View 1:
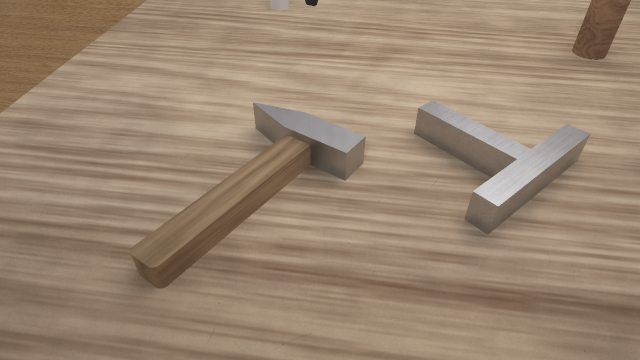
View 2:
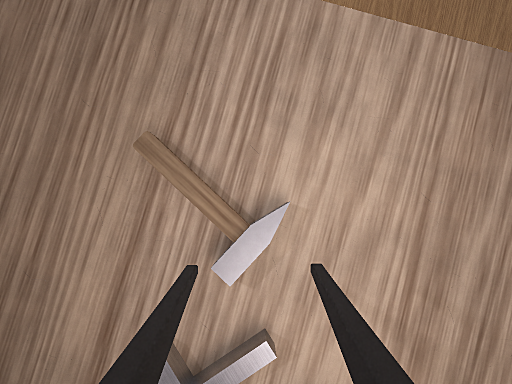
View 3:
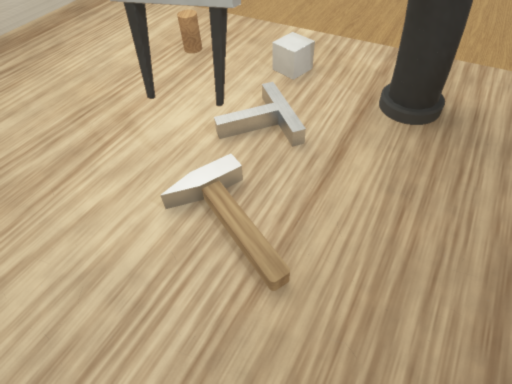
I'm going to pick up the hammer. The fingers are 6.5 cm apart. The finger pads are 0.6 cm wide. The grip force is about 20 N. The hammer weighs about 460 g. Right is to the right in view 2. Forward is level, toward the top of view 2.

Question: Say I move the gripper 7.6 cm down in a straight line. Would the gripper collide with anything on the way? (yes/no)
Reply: no
